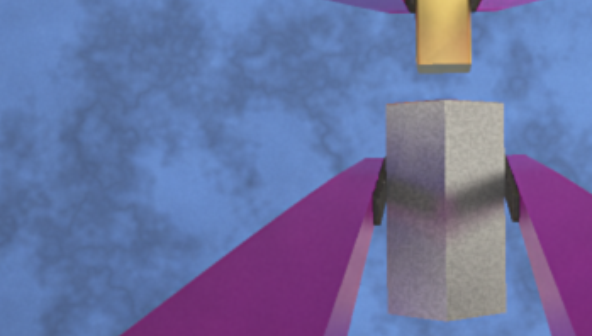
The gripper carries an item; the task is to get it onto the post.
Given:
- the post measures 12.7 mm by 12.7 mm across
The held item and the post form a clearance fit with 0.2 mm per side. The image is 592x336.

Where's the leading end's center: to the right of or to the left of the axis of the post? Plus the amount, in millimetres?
0.0 mm

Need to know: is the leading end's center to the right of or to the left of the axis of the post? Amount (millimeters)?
0.0 mm

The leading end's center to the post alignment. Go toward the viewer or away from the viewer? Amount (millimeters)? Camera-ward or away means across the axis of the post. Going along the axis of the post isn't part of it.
Can't tell exactly from this view: probably between 6.0 mm toward and 5.0 mm away. I'd look again from closer, or from another side.
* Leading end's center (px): (444, 106)
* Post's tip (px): (444, 68)
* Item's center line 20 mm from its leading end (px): (445, 191)
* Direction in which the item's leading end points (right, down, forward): [-0.01, -1.00, 0.03]
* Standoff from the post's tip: 9.0 mm
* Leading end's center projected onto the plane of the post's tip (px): (443, 68)
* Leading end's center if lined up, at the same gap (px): (444, 106)
